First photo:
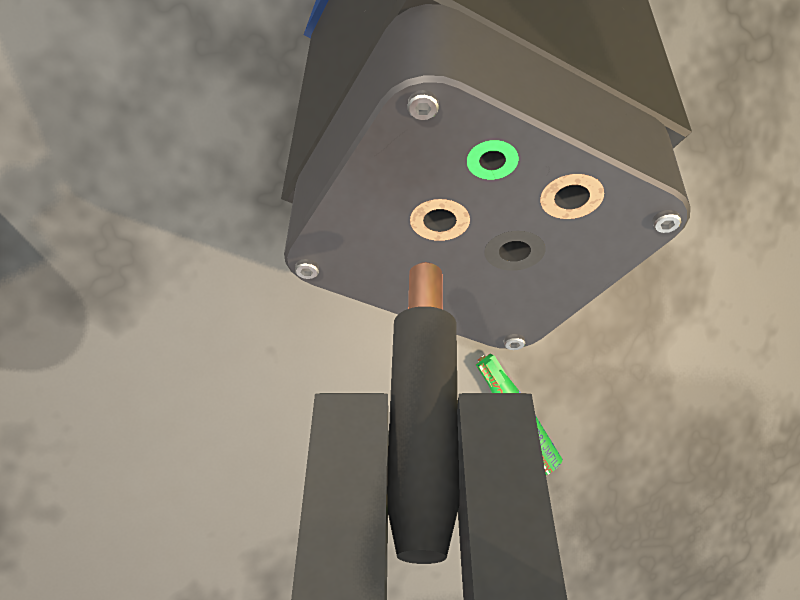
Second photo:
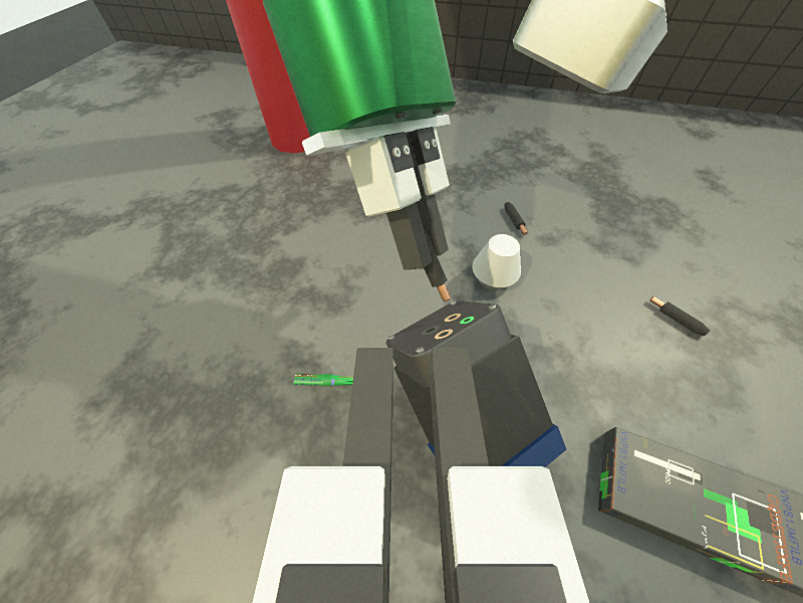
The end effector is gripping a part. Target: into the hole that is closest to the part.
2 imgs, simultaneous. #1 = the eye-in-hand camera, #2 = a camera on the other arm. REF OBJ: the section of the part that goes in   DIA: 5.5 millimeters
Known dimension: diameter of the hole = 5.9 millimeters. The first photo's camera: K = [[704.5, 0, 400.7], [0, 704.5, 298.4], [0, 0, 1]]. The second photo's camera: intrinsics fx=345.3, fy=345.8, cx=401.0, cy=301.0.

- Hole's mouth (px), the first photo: (439, 220)
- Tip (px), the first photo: (425, 269)
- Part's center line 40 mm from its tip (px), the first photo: (422, 504)
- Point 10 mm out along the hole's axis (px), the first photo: (440, 264)
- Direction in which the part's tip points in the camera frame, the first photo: [0.03, -0.82, 0.58]
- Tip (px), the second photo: (447, 299)
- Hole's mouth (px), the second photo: (452, 317)
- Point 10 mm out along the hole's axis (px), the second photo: (446, 302)
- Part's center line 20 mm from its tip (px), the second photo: (433, 269)
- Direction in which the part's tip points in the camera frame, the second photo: [0.42, 0.89, 0.18]
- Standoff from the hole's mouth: 10.8 mm
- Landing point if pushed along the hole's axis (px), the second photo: (453, 315)
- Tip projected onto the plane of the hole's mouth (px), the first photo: (426, 222)

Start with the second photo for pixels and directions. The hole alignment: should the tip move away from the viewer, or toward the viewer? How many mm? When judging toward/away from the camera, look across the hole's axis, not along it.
Toward, 2.2 mm

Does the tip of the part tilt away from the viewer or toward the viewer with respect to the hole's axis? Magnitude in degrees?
Toward, 1 degree

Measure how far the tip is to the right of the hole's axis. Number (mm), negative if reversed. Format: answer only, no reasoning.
+1.0
